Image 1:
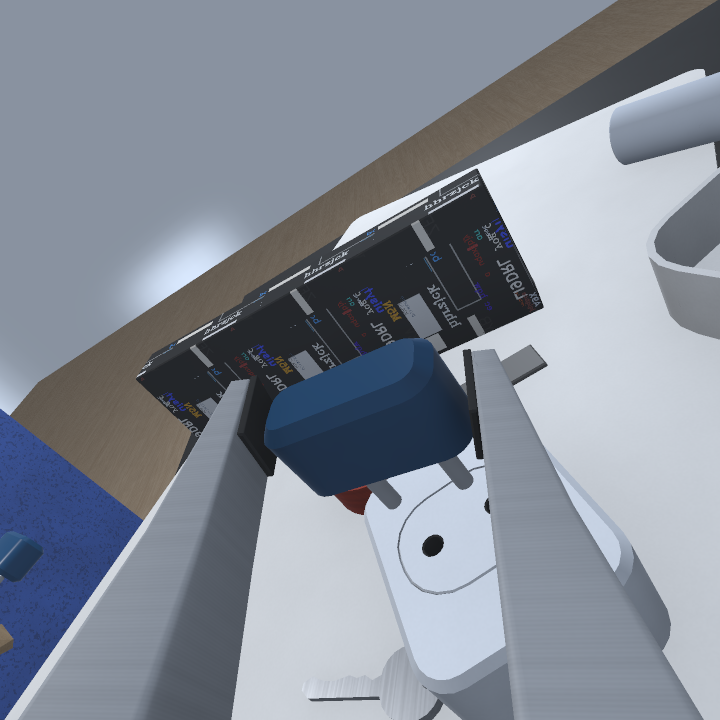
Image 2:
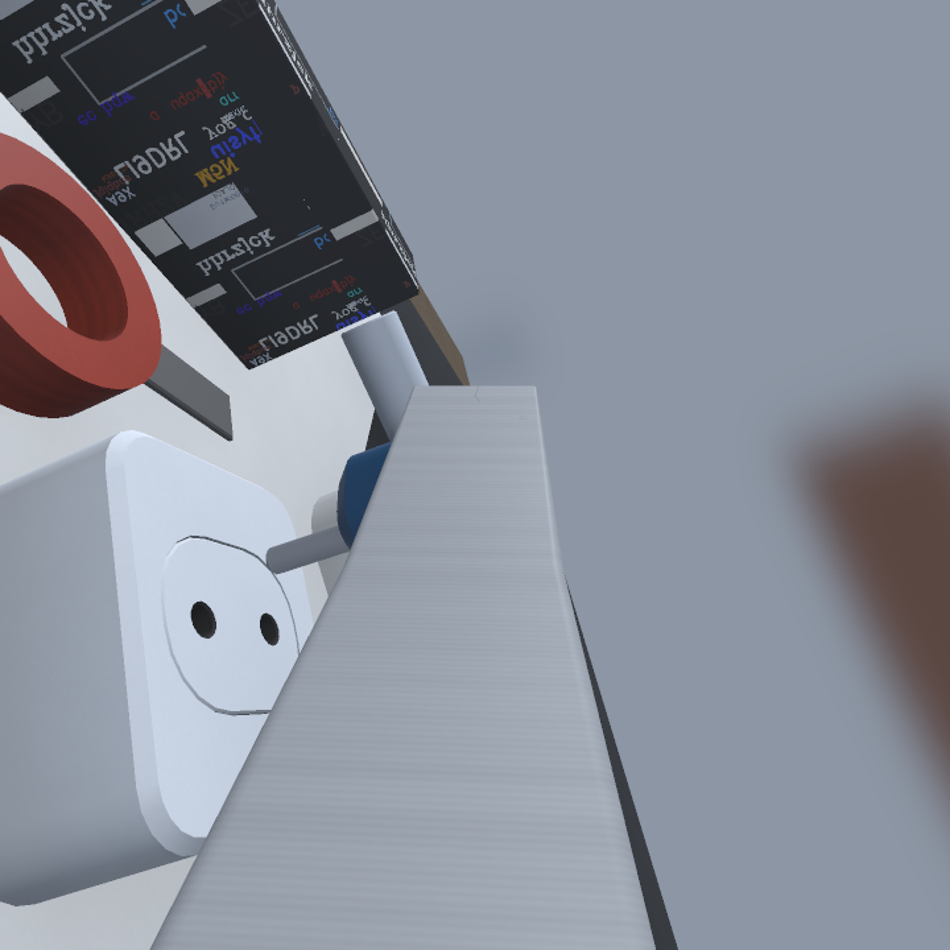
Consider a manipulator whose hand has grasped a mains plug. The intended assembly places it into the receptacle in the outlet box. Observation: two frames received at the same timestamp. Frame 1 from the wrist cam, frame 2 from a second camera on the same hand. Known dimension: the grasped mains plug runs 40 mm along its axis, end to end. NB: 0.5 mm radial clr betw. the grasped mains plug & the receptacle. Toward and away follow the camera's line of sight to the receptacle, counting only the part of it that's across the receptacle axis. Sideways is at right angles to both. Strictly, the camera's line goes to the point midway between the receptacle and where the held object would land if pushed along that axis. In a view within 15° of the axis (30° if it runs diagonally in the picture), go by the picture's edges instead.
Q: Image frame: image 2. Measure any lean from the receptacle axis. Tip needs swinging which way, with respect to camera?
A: Toward the camera.

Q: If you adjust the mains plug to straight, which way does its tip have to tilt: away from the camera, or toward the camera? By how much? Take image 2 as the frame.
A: Toward the camera, 2 degrees

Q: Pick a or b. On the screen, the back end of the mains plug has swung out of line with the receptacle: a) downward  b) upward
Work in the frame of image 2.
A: a

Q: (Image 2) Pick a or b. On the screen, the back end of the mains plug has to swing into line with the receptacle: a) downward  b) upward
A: b

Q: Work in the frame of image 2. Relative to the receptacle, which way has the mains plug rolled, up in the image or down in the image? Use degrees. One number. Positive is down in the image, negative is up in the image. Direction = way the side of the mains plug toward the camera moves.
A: -23

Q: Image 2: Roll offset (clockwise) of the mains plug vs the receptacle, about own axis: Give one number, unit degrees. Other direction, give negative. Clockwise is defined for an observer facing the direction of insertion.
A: 23

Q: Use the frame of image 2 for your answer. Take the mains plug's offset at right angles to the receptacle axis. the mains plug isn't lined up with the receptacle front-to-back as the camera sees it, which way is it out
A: forward, toward the camera

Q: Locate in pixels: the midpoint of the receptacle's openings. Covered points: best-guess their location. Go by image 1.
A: (464, 524)

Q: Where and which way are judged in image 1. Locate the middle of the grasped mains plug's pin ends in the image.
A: (429, 493)

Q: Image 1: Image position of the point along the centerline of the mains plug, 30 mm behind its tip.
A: (362, 415)

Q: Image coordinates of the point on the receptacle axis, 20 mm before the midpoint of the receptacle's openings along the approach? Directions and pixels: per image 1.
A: (425, 476)

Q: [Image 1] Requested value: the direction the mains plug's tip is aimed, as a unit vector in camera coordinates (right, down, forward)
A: [0.54, 0.67, 0.51]

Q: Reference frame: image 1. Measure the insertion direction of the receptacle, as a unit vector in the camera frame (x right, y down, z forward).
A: [0.54, 0.70, 0.46]

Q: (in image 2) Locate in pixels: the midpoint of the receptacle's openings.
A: (239, 624)

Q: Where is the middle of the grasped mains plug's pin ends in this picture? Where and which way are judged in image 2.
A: (304, 591)

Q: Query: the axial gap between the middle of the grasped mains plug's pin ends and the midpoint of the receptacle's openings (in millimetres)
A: 14.2 mm

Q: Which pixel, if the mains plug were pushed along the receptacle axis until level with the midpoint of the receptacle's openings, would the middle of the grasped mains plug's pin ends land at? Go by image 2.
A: (231, 618)

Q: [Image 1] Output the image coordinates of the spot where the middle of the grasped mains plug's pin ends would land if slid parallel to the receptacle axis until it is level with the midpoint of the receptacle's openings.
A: (456, 526)
